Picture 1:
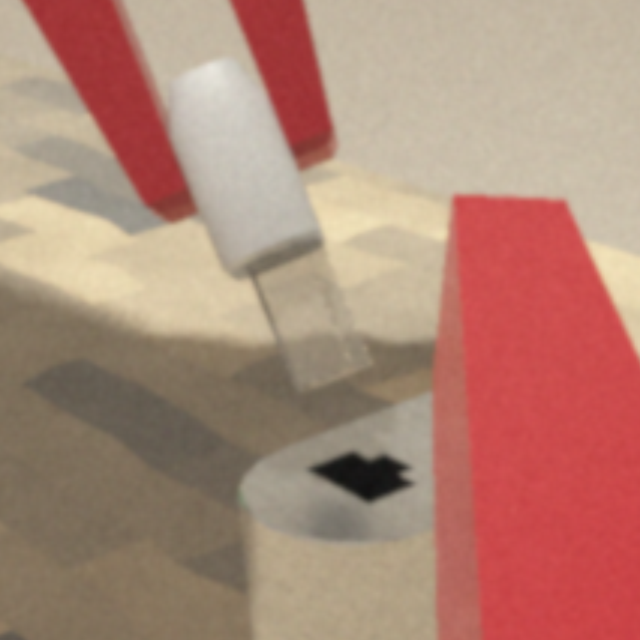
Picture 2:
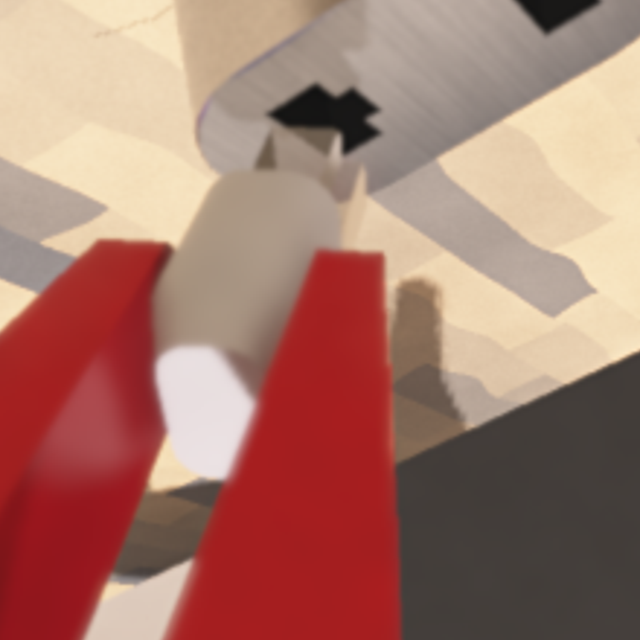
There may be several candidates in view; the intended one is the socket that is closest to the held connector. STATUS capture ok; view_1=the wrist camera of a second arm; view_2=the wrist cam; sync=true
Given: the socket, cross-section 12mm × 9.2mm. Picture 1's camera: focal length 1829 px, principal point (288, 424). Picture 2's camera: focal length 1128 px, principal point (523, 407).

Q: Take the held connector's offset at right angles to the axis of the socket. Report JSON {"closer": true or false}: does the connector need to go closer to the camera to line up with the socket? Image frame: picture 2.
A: {"closer": false}
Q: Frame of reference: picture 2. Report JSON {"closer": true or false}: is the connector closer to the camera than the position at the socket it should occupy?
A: {"closer": true}
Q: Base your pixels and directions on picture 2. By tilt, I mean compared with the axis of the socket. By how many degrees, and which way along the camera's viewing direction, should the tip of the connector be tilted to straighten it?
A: 27.5° toward the camera
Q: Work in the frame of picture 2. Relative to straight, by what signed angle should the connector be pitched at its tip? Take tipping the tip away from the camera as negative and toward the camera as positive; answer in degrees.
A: +27.5°
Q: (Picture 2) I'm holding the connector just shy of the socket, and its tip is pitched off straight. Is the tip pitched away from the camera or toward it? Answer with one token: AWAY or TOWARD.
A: AWAY
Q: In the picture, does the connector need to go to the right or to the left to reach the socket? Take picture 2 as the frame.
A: It needs to go to the right.
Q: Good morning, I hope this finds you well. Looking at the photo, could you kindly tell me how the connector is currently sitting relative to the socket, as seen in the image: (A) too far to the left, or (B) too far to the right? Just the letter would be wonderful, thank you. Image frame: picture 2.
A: A
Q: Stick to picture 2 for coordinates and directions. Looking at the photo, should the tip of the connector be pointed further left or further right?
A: It should be pointed further left.
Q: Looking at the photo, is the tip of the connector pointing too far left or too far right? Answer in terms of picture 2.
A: It's pointing too far right.
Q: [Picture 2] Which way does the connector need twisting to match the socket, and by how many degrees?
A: Counterclockwise, 33.9°
